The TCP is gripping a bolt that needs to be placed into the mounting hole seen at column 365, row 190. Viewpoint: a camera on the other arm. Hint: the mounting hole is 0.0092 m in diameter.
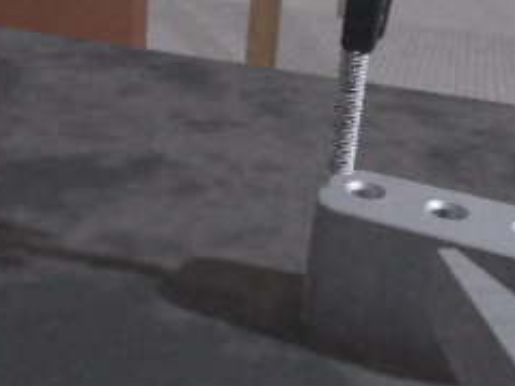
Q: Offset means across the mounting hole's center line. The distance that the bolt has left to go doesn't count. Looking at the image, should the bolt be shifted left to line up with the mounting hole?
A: No
